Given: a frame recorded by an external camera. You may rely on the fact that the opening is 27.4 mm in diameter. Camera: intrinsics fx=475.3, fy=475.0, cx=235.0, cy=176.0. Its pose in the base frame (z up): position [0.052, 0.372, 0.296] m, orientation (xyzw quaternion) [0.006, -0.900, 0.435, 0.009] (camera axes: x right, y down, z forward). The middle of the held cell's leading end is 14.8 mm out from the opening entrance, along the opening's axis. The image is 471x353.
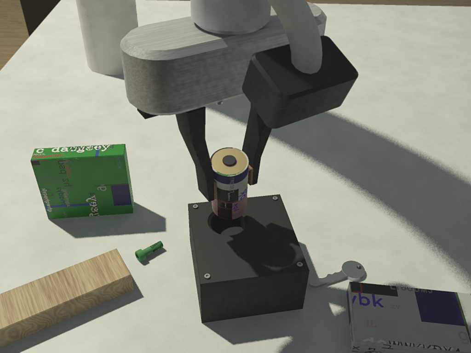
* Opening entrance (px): [228, 220]
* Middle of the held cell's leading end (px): [229, 205]
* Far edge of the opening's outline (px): [228, 208]
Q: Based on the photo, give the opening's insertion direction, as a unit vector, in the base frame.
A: [0.00, 0.00, -1.00]
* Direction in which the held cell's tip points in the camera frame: [-0.01, 0.64, 0.77]
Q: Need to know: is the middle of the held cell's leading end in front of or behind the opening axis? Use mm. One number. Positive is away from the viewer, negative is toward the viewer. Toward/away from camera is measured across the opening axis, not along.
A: 1.0
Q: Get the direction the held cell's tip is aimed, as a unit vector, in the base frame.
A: [-0.01, -0.21, -0.98]
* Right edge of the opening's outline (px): [245, 221]
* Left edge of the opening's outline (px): [210, 220]
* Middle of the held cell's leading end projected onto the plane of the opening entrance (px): [229, 220]
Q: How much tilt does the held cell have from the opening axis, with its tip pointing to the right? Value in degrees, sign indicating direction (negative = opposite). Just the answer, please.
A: 1
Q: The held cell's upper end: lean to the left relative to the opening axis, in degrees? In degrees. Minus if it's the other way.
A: 1
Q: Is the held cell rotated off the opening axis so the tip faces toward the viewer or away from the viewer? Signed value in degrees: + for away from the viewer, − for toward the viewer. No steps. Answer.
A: 12
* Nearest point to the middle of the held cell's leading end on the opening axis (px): [228, 206]
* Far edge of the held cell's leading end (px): [229, 191]
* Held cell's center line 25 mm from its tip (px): [229, 184]
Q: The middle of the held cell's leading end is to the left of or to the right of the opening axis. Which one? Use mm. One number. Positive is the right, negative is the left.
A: 0.8
